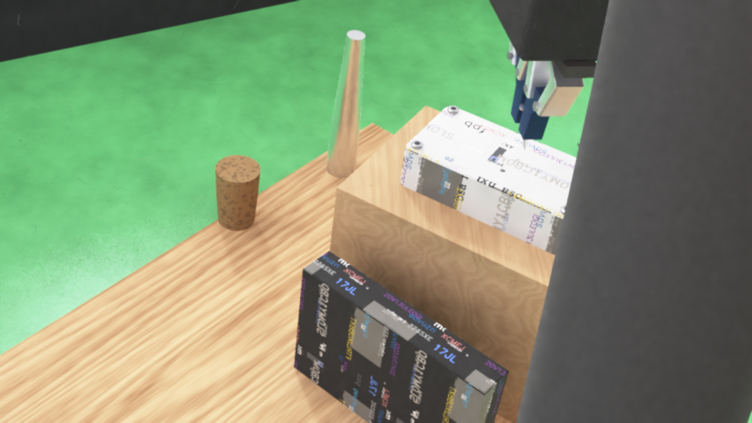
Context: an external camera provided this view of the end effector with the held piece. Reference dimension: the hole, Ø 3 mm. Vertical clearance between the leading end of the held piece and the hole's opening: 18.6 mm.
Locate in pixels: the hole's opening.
(502, 170)
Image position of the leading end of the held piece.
(524, 151)
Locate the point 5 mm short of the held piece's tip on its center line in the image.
(524, 143)
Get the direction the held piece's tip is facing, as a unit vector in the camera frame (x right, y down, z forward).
[0.08, 0.74, 0.67]
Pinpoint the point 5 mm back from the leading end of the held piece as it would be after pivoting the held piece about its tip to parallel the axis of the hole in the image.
(526, 143)
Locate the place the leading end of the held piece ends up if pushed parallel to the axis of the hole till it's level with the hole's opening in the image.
(517, 179)
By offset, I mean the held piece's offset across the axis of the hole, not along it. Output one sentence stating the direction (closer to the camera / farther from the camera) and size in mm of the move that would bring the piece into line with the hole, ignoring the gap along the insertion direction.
Move it 4.6 mm farther from the camera.
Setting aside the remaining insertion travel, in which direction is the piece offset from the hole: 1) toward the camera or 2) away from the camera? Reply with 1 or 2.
1
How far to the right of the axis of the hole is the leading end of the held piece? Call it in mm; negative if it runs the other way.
+8.7
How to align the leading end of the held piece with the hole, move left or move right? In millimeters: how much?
left, 8.7 mm
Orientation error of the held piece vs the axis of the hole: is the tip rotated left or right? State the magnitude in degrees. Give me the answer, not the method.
right, 10 deg
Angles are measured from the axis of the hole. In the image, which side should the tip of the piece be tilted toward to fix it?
Left
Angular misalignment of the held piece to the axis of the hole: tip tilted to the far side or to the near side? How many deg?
Hard to tell from this view: probably between 2 deg to the far side and 31 deg to the far side. A closer look or another angle would help.
